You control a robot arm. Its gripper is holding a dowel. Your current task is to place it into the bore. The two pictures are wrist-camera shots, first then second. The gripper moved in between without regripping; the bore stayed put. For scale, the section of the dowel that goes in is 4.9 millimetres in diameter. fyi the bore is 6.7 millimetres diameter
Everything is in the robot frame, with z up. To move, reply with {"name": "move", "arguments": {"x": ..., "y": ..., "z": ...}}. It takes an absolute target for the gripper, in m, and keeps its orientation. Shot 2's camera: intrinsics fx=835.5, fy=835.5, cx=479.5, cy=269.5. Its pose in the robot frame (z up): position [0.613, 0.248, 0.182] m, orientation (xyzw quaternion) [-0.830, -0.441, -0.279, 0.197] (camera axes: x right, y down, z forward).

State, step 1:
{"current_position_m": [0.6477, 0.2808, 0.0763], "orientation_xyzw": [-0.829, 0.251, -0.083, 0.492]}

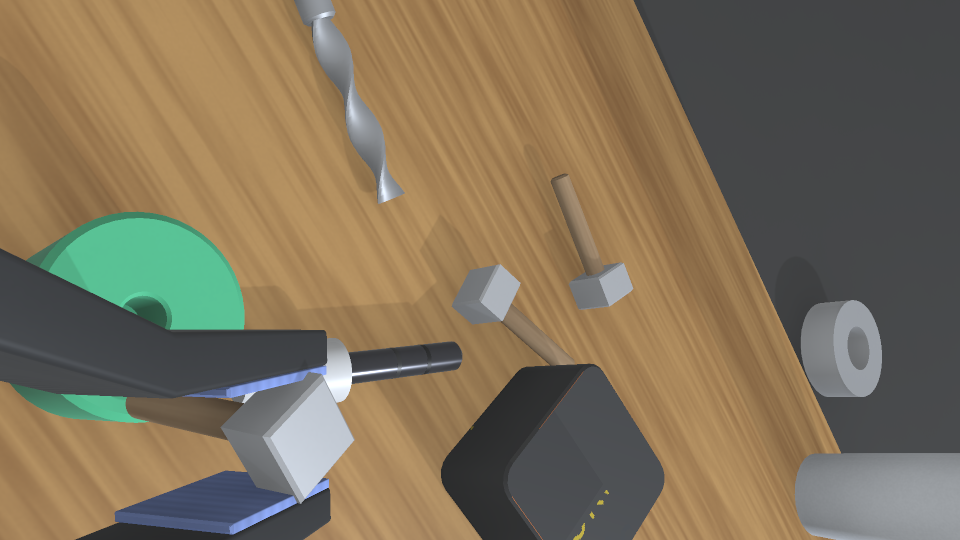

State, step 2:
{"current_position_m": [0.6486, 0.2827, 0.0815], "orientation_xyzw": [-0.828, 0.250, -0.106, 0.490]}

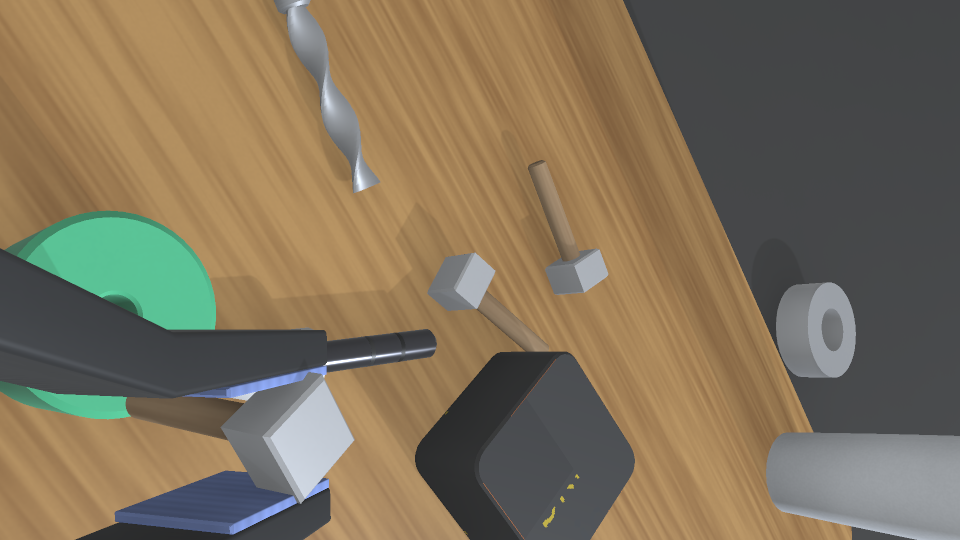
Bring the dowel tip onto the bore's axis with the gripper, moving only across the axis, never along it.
{"name": "move", "arguments": {"x": 0.6380, "y": 0.2885, "z": 0.0815}}
